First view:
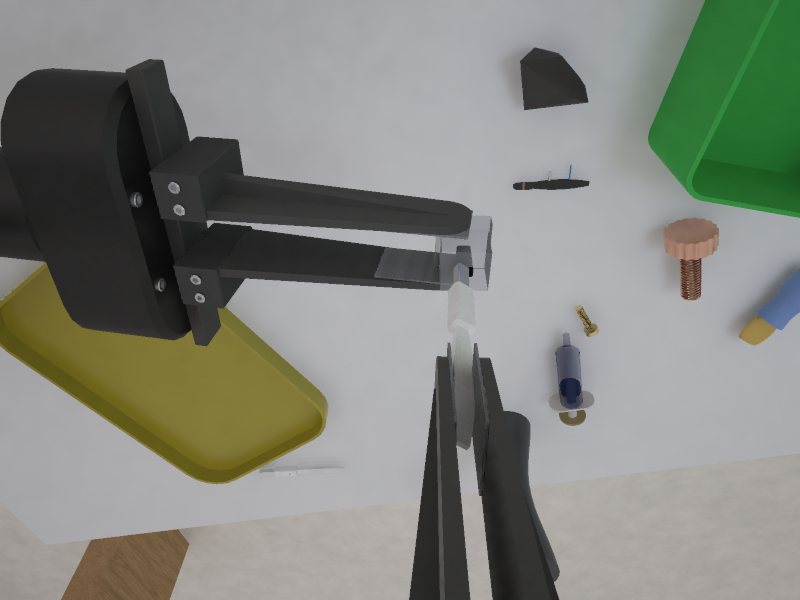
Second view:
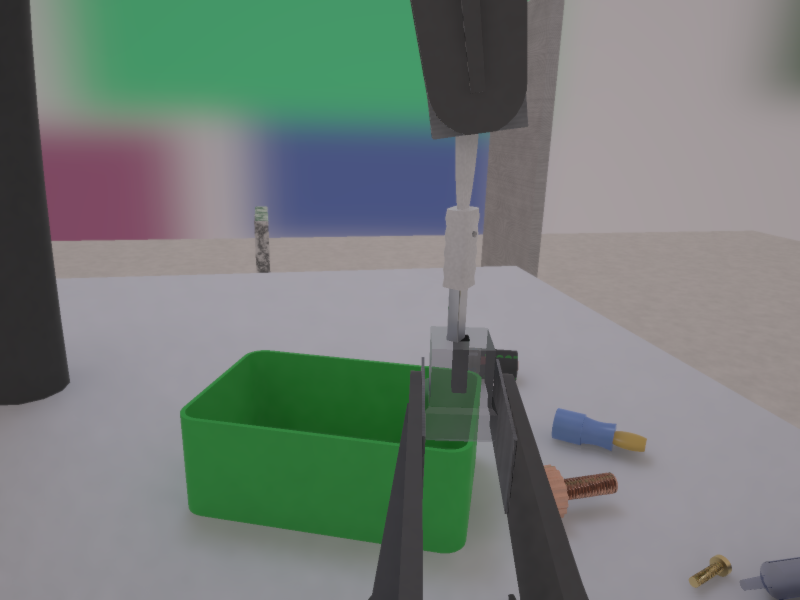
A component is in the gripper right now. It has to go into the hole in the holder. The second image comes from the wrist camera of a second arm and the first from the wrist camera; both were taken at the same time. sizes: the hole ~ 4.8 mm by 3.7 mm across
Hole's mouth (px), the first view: [465, 271]
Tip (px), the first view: [461, 268]
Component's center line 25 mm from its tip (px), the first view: [461, 314]
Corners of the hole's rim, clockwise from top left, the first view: [458, 266], [473, 267], [472, 276], [457, 276]
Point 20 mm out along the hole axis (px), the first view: [469, 308]
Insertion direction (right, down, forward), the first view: [0.04, -0.58, 0.81]
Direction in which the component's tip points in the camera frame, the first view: [0.08, -0.58, 0.81]
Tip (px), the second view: [455, 338]
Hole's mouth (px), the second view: [461, 337]
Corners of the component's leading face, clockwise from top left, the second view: [445, 340], [454, 334], [465, 337], [457, 343]
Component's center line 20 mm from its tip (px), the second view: [460, 260]
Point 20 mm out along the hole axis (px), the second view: [465, 258]
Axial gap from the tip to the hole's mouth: 0.3 mm
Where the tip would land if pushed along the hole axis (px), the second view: [455, 339]
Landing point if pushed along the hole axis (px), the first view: [461, 267]

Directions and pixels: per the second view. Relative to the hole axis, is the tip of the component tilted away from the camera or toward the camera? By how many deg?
Away, 3 degrees

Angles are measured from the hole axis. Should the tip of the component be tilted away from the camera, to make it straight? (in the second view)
No

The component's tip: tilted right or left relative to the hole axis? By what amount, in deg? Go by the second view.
0 degrees

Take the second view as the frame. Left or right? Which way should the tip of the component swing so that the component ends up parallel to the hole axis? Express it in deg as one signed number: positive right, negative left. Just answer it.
0

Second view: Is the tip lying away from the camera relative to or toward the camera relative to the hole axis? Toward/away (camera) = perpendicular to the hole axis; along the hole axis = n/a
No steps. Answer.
Toward

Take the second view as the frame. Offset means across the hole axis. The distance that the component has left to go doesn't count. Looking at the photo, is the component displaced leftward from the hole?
Yes

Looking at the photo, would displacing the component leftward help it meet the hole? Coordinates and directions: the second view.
No

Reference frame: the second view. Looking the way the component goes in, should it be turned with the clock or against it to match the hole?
Against it

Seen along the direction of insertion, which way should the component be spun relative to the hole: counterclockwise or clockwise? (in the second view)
It should be spun counterclockwise.

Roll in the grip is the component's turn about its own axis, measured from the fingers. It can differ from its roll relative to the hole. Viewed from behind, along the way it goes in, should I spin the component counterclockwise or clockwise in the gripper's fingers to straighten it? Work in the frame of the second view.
counterclockwise

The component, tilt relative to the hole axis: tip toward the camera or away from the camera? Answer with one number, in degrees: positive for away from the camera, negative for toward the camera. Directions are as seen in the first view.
0
